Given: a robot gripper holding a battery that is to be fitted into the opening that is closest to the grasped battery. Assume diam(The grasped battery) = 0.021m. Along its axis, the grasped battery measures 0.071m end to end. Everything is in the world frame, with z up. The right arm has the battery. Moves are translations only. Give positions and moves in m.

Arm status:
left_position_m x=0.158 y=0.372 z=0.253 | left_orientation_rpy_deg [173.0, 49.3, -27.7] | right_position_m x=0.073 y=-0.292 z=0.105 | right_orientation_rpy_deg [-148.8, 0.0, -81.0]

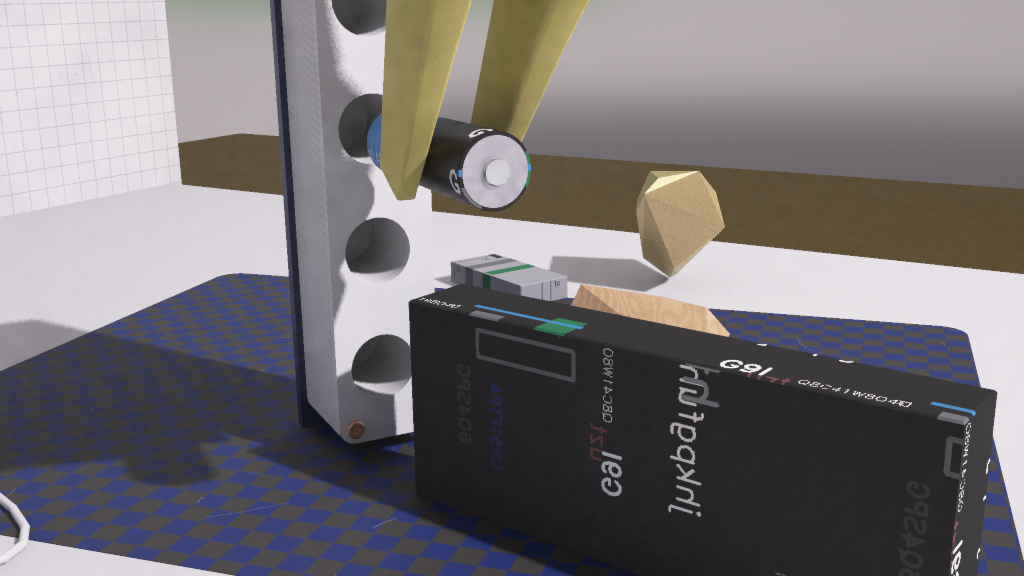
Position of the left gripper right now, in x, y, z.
x=0.158 y=0.372 z=0.253
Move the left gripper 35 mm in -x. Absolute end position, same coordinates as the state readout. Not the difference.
x=0.123 y=0.372 z=0.253
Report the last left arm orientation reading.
[173.0, 49.3, -27.7]
